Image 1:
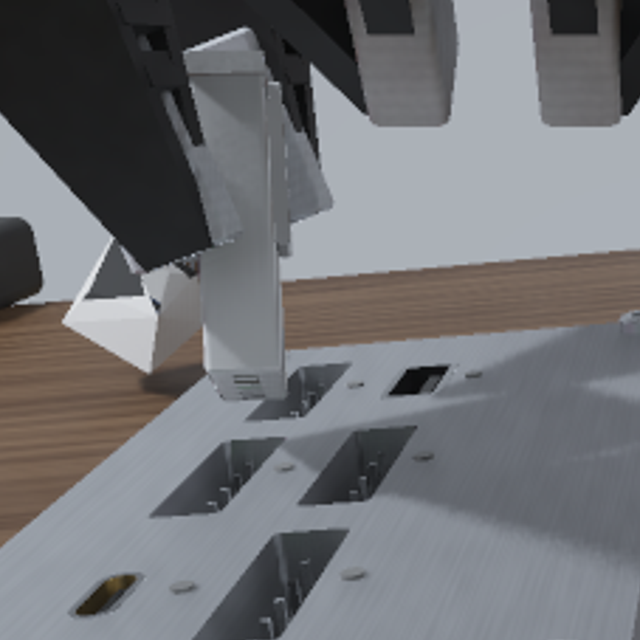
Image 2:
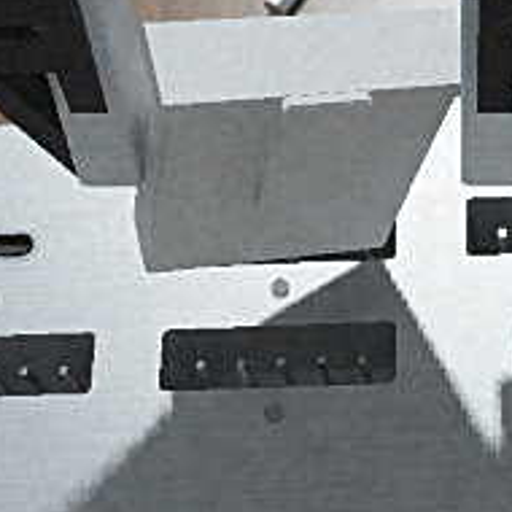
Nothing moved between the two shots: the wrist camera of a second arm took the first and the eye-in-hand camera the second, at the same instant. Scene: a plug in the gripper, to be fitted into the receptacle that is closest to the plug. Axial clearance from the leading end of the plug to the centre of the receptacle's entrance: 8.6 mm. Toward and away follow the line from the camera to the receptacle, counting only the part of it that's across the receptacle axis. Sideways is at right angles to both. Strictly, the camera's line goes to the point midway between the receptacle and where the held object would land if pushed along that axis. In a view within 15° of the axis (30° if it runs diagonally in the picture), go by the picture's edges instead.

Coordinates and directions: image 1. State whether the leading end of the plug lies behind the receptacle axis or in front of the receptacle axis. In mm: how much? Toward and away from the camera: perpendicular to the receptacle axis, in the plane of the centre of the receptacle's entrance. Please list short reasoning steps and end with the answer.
Image 1: leading end at (250, 387), receptacle at (221, 474)
Image 2: leading end at (261, 231), receptacle at (283, 234)
Let g be the gap along the axis, d the offset away from image 1's camera, and s the offset to the right in image 1
s ≈ 4.1 mm
In image 1 it looks 7.9 mm out along the axis: 0.96 g + 0.27 d = 7.9
In image 2 it looks -1.8 mm across the axis (right is positive): 1.0 d - 0.06 s = -1.8
Solving: g = 8.7 mm, d = -1.6 mm
=> 1.6 mm in front
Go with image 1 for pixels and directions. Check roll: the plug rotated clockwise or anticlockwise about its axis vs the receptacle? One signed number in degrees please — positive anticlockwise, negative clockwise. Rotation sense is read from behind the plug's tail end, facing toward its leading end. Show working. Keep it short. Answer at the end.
Across its leading end, its midline runs from (214, 388) to (285, 385)
Matched to the receptacle, that would run from (216, 389) to (284, 384)
So it's rolled about 16° anticlockwise
=> 16
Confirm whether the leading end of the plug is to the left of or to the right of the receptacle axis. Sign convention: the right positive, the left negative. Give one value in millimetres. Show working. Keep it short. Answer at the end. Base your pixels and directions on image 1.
Leading end at (250, 387), receptacle at (221, 474)
Gap along the axis ≈ 8.6 mm
Pushed straight in, it lands at (265, 471)
Its miss has a component of 43.1 px to the right
Scale that way ≈ 10.49 px/mm
Offset = 43.1 / 10.49 = 4.1 mm
=> 4.1
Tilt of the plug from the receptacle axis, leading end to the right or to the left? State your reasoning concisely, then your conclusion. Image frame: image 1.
Leading end at (250, 387)
20 mm back along its center line: (236, 183)
If it were straight, that would be at (213, 180)
The difference has a component of 24.3 px to the right
At about 10.8 px/mm, that's 24.3 / 10.8 = 2.2 mm
Its tail end leans asin(2.2 / 20) = 6° that way, so its leading end points to the left
=> Left
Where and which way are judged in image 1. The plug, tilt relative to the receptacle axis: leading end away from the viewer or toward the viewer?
Toward
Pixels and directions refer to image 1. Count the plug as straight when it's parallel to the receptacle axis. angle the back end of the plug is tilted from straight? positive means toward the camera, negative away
-20°
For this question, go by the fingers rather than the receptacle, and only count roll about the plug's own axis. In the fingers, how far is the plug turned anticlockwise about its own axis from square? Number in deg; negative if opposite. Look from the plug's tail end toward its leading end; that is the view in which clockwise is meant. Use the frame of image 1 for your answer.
16
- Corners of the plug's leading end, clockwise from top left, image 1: (205, 373), (281, 369), (288, 398), (222, 402)
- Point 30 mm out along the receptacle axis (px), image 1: (164, 169)
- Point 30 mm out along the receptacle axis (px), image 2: (210, 59)
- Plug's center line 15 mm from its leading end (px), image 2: (286, 149)
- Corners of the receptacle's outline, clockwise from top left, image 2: (172, 210), (398, 200), (397, 259), (167, 268)
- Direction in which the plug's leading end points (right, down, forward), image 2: [-0.28, 0.33, 0.90]
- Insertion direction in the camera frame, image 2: [0.08, 0.34, 0.94]
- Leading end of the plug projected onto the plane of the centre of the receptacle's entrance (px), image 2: (279, 272)
